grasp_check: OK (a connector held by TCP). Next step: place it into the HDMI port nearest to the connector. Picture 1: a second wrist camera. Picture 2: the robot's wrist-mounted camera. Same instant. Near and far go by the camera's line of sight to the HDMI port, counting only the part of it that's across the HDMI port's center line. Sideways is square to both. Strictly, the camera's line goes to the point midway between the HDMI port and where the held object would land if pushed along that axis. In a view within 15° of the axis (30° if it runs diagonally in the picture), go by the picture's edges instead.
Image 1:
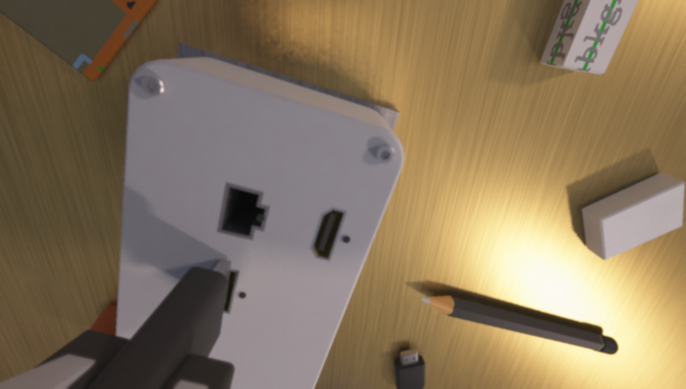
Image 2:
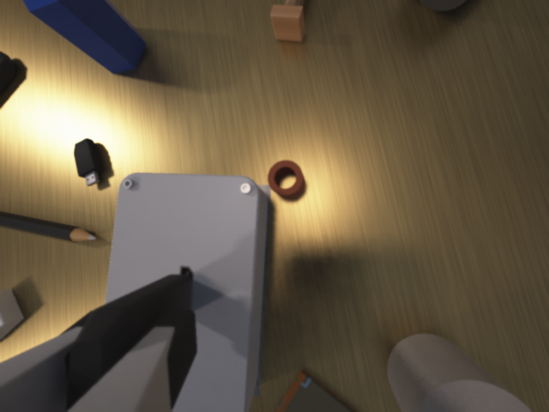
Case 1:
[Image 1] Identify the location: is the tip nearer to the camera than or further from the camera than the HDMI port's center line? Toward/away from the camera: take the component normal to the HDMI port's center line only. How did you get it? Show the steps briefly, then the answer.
Image 1: tip at [220, 279], HDMI port at [223, 290]
Image 2: tip at [187, 296], HDMI port at [185, 285]
Let g be the gap along the axis, d the offset away from image 1's camera, and s the offset to the right in image 1
s ≈ -1.9 mm
In image 1 it looks -2.3 mm out along the axis: 0.68 g + 0.73 d + 0.01 s = -2.3
In image 2 it looks 0.9 mm out along the axis: 0.49 g - 0.56 d + 0.67 s = 0.9
Solving: g = 0.4 mm, d = -3.5 mm
Answer: nearer
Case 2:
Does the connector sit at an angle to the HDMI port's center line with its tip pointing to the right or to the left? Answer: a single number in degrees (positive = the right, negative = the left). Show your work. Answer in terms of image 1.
Tip at [220, 279]
30 mm back along its center line: [154, 380]
If it were straight, that would be at [170, 384]
The difference has a component of 16.9 px to the left
At about 5.68 px/mm, that's 16.9 / 5.68 = 3.0 mm
Its tail end leans asin(3.0 / 30) = 6° that way, so its tip points to the right
Answer: 6
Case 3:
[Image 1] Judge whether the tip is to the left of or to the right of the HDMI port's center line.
left
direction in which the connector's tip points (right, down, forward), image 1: [0.06, -0.37, 0.93]
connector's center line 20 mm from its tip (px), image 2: [162, 316]
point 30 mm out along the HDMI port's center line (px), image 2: [131, 313]
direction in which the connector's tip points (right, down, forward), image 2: [0.00, 0.09, 1.00]
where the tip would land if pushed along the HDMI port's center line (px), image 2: [187, 295]
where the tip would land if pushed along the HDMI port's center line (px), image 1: [221, 279]
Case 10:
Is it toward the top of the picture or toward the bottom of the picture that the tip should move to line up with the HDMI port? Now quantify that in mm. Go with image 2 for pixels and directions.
3.8 mm up
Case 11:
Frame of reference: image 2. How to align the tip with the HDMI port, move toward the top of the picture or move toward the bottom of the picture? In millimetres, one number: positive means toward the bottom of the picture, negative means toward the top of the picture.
-3.8
